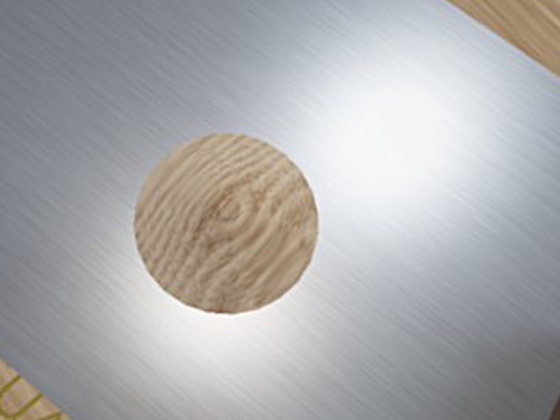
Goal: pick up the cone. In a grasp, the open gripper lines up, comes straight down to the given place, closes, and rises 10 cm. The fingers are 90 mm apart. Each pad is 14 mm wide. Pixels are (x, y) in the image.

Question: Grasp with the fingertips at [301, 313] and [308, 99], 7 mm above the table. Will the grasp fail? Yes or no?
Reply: Yes
